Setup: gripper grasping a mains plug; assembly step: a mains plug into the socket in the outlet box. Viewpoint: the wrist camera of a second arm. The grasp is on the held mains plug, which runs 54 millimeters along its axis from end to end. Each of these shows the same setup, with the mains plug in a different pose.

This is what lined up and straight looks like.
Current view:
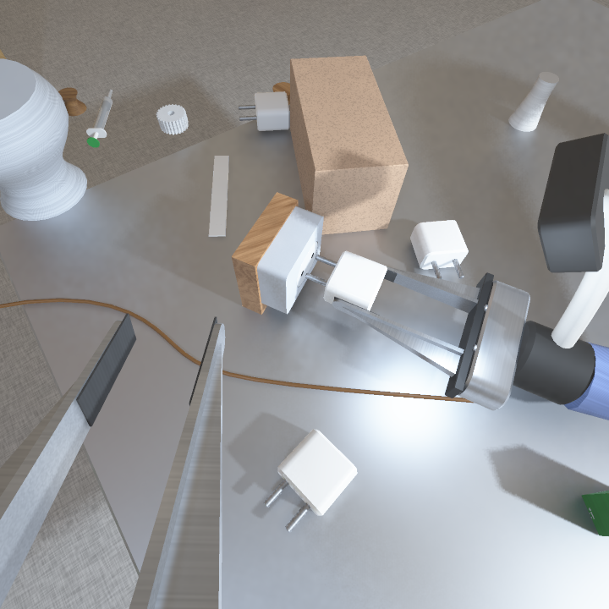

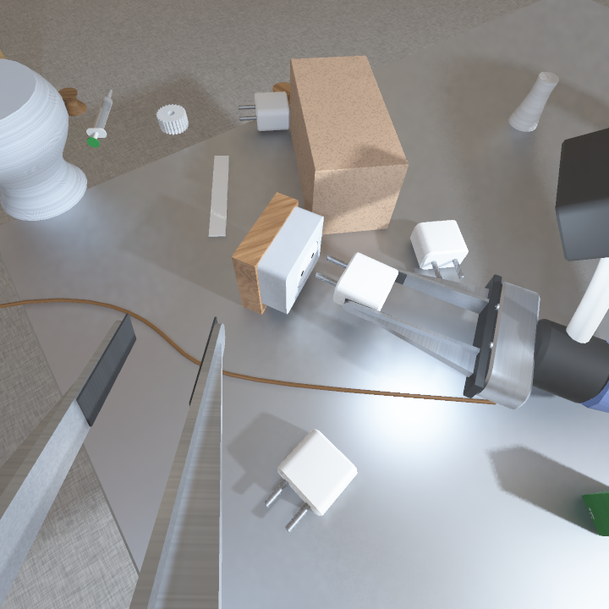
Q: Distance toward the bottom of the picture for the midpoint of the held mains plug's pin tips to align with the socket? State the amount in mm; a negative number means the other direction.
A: 3.2
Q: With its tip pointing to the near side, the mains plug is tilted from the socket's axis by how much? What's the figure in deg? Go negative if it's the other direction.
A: -1
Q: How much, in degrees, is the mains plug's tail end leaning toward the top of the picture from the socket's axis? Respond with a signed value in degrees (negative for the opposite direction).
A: -3
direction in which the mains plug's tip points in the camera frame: [-0.88, -0.43, 0.19]
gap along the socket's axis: 11.0 mm

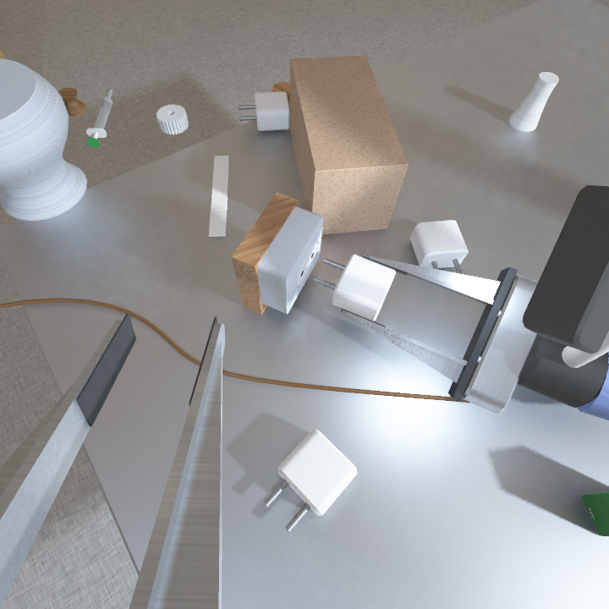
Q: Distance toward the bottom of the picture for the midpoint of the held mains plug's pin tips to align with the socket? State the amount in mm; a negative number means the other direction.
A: -0.2
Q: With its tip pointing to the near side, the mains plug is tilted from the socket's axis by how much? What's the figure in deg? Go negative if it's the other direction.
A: 0
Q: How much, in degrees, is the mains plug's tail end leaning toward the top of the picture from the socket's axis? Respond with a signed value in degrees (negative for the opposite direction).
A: 0
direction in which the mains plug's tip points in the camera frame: [-0.90, -0.39, 0.18]
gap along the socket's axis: 10.1 mm

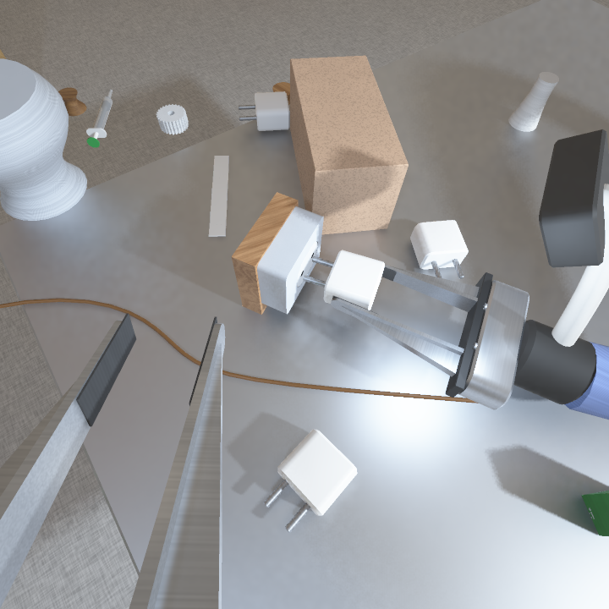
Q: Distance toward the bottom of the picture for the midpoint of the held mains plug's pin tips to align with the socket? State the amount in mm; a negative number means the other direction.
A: -2.4
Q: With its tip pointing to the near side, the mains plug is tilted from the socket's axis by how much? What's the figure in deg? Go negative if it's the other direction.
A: 0
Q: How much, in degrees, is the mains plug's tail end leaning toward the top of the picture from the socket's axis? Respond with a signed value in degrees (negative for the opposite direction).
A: 5
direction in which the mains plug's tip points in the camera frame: [-0.93, -0.30, 0.19]
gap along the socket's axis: 2.5 mm

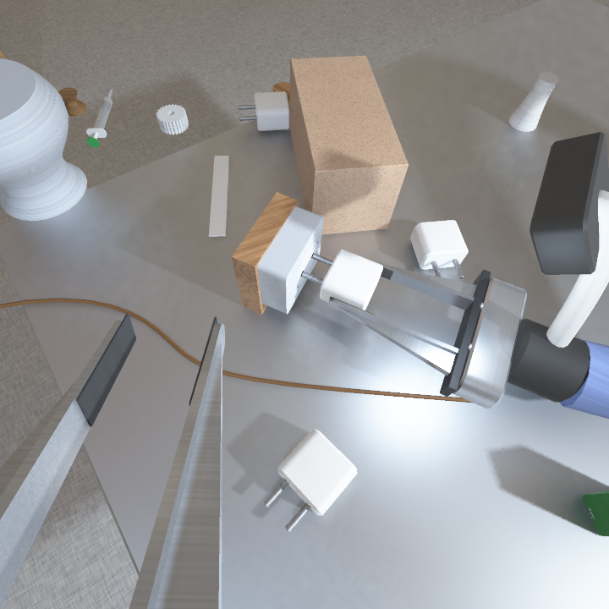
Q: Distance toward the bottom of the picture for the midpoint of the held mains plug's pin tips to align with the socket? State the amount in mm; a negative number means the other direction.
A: -0.1
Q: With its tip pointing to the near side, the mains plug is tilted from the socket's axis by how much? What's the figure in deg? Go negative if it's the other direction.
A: 0
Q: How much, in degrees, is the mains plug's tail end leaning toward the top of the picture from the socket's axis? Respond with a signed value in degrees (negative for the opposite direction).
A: 0
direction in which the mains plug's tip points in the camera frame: [-0.90, -0.39, 0.18]
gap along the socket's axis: 0.2 mm

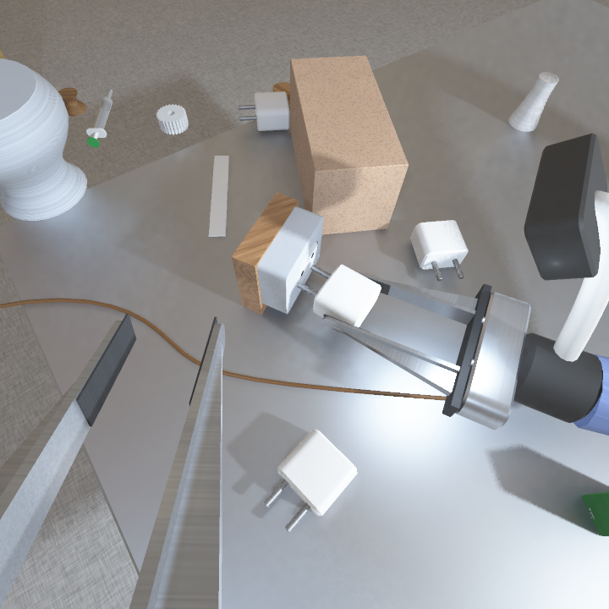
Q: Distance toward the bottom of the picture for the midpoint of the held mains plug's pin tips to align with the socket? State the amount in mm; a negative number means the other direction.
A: -8.4
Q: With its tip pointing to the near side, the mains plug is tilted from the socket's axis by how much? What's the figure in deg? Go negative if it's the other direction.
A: -4
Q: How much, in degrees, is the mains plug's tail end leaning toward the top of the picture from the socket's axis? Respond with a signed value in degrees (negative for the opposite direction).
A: -7
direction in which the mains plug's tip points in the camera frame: [-0.84, -0.50, 0.24]
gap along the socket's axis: 3.0 mm

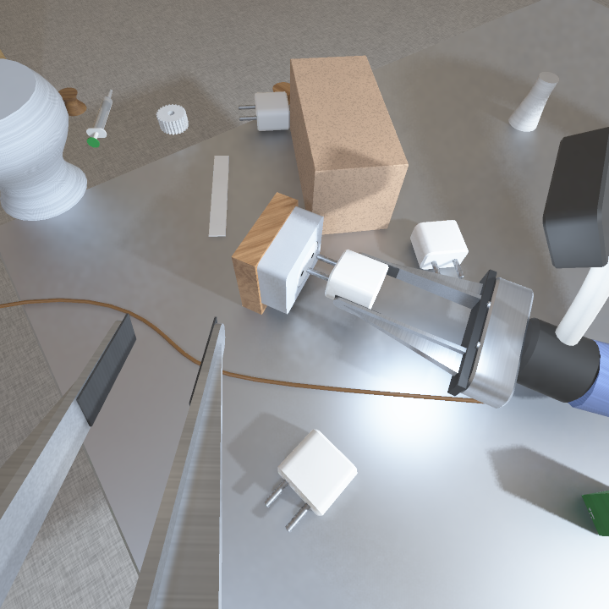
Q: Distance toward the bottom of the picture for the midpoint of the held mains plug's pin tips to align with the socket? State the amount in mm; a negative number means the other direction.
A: 2.5
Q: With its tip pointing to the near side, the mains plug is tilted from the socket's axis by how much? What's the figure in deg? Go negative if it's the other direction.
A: 0
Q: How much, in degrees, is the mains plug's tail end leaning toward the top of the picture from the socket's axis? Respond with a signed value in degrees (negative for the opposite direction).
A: 0
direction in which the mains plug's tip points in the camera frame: [-0.90, -0.39, 0.18]
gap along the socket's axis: 3.7 mm

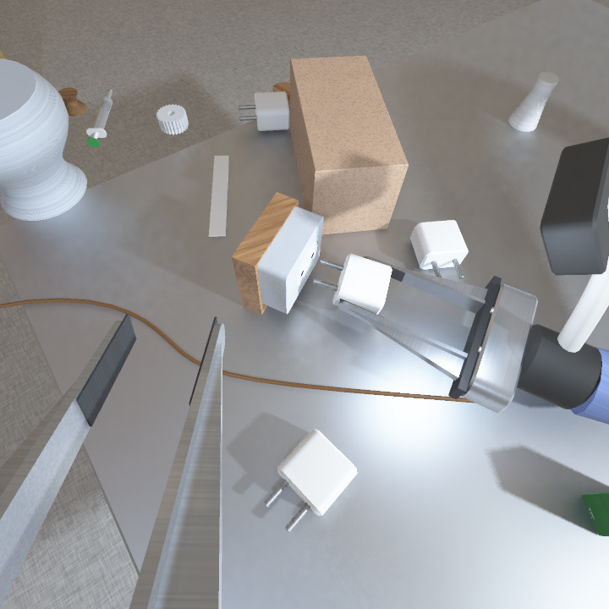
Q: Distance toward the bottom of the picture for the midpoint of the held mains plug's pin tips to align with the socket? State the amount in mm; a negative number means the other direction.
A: -1.8
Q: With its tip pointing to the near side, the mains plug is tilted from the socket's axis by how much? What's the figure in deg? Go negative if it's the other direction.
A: 10
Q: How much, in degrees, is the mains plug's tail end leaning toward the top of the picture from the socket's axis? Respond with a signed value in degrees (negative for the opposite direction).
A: 4
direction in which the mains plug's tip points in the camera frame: [-0.95, -0.31, 0.02]
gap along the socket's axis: 8.7 mm
